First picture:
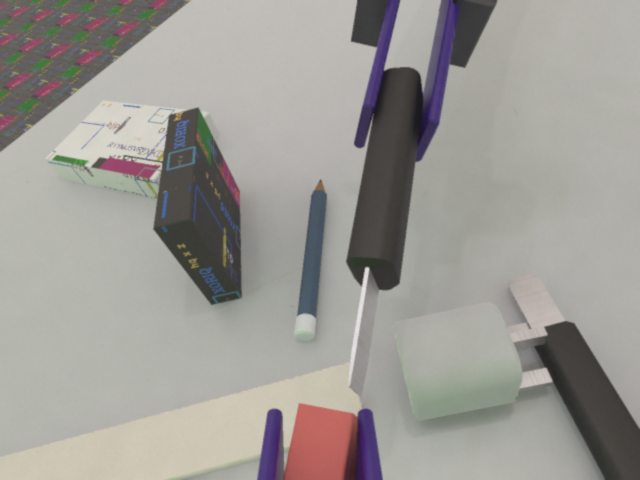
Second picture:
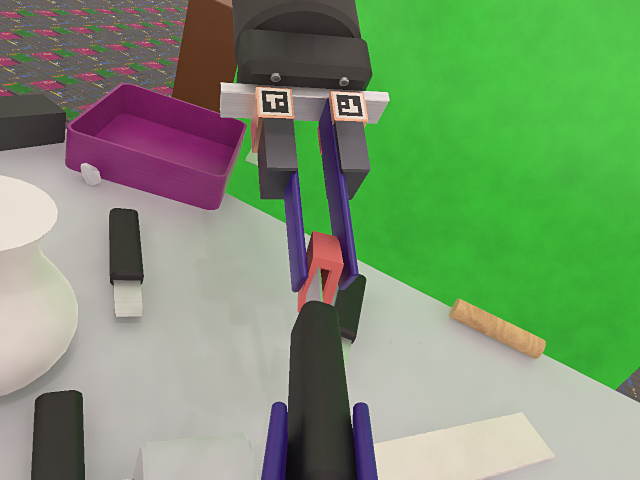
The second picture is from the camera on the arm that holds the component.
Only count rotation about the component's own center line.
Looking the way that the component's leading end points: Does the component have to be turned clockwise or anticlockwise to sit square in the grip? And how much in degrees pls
20.2° anticlockwise
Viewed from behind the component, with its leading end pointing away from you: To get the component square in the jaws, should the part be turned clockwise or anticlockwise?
anticlockwise
